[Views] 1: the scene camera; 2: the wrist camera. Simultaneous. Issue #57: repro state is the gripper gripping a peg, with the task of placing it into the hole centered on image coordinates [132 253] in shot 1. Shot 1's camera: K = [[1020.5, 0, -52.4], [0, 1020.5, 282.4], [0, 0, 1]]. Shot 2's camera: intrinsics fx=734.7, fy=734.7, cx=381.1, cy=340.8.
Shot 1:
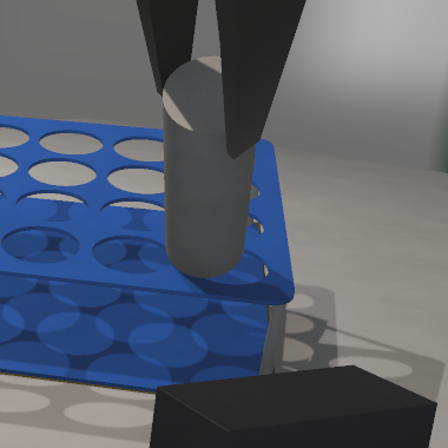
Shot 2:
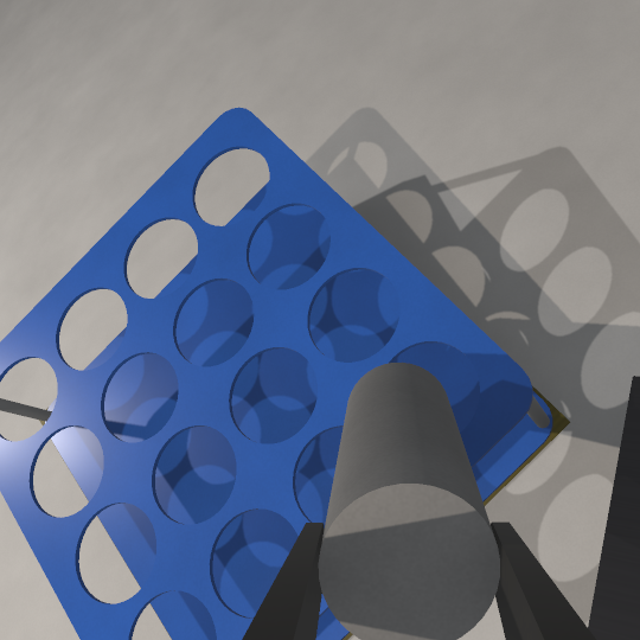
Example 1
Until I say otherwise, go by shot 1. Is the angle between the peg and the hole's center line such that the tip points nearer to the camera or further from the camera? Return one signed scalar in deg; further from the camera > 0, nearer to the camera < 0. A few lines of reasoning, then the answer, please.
If it were straight, the peg would be seen about 63° from end-on
It's seen about 30° from end-on
Its rear end leans 63 - 30 = 33° nearer to the camera, so its tip points further from the camera
=> 33
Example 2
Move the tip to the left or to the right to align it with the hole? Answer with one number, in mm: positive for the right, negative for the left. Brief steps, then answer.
Tip at (204, 244), hole at (132, 253)
Gap along the axis ≈ 8.6 mm
Pushed straight in, it lands at (201, 262)
Its miss has a component of 70.0 px to the right
Scale that way ≈ 2.49 px/mm
Offset = 70.0 / 2.49 = 28.1 mm
=> -28.1
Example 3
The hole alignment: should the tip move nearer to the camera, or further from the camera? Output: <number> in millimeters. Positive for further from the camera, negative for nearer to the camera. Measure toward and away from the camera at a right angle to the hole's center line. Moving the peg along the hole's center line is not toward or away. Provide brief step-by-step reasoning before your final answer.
Shot 1: tip at (204, 244), hole at (132, 253)
Shot 2: tip at (398, 412), hole at (340, 478)
Let g be the gap along the axis, d the offset away from shot 1's camera, and s the offset to the right in shot 1
s ≈ 28.1 mm
In shot 1 it looks 6.8 mm out along the axis: 0.88 g + 0.47 d - 0.02 s = 6.8
In shot 2 it looks -23.1 mm across the axis (down is positive): -0.55 d - 0.83 s = -23.1
Solving: g = 8.6 mm, d = -0.4 mm
=> 0.4
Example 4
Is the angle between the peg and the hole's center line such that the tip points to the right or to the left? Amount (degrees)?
4° right
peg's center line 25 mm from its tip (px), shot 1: (206, 211)
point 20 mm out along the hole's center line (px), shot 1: (137, 210)
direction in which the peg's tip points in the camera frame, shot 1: [0.19, 0.47, 0.86]
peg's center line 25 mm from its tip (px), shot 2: (400, 438)
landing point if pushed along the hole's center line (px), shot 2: (407, 418)
